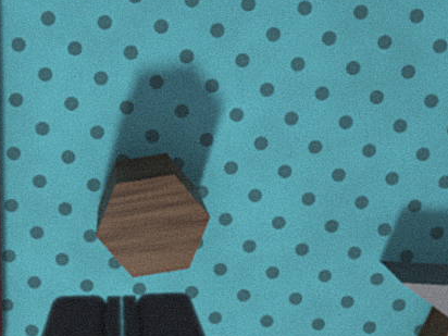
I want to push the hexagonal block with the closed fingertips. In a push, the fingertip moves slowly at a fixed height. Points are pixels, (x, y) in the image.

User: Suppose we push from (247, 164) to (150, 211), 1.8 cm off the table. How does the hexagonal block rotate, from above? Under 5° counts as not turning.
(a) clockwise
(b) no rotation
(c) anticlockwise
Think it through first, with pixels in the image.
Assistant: In the image, it goes mostly left.
The center of mass is at (150, 212).
The push's line passes through the center of mass.
Pushing left, through the center of mass, slides it with almost no turn.
Answer: b
